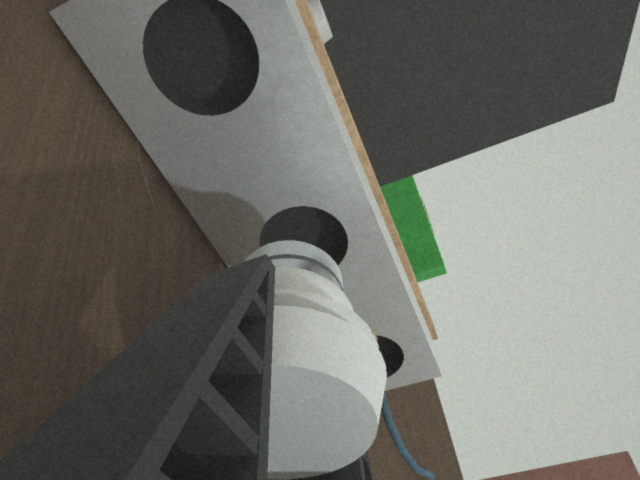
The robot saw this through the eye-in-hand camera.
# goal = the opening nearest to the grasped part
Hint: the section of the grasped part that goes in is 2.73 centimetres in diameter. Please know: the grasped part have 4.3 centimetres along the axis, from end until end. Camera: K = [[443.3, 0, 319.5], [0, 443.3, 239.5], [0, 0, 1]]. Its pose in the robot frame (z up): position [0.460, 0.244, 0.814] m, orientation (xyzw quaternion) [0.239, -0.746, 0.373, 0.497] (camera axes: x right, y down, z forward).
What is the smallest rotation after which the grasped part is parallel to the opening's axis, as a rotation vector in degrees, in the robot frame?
[0, 0, 0]
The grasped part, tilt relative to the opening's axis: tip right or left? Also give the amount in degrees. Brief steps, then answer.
Tip at [290, 280]
30 mm back along its center line: [283, 373]
If it were straight, that would be at [283, 373]
The difference has a component of 0.0 px right
At about 4.78 px/mm, that's 0.0 / 4.78 = 0.0 mm
Its tail end leans asin(0.0 / 30) = 0° that way
=> 0°
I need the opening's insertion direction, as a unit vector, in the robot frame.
[-0.04, -1.00, 0.00]
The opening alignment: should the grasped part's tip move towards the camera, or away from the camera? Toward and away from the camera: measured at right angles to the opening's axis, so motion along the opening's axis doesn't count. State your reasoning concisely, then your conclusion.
Tip at [290, 280], opening at [303, 244]
Gap along the axis ≈ 24.1 mm
Pushed straight in, it lands at [295, 229]
Its miss has a component of 14.4 px towards the camera
Scale that way ≈ 2.61 px/mm
Offset = 14.4 / 2.61 = 5.5 mm
=> away
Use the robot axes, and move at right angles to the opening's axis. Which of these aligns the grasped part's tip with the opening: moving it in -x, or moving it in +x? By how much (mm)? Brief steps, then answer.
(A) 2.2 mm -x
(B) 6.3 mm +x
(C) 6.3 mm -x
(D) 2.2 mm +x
Move right ≈ 3.1 mm, along [-0.46, 0.02, 0.89]
Move away from the camera ≈ 5.5 mm, along [-0.88, 0.03, -0.46]
x: 3.1 × -0.46 + 5.5 × -0.88 = -6.3 mm
=> C
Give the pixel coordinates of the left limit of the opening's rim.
[259, 241]
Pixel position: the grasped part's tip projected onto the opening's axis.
[301, 296]
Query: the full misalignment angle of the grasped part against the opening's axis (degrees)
0°
